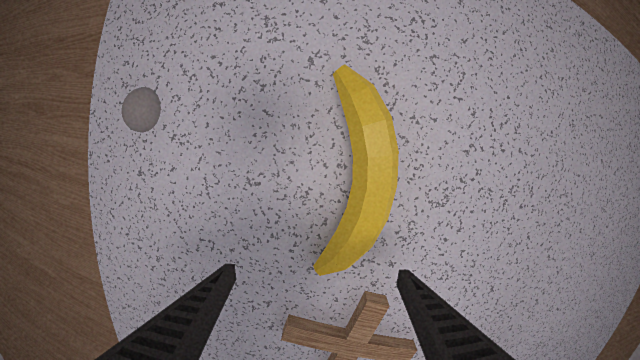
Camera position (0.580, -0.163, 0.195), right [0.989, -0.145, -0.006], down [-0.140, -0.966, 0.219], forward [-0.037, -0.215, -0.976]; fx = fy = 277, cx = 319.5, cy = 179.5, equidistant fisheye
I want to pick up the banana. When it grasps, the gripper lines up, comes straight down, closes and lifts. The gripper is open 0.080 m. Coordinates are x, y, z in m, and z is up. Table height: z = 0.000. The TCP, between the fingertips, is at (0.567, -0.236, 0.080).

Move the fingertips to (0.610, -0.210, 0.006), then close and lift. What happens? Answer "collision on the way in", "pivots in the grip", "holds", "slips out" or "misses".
holds

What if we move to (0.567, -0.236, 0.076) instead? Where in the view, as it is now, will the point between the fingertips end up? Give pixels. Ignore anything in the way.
(316, 273)

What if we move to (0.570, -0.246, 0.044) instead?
(325, 259)
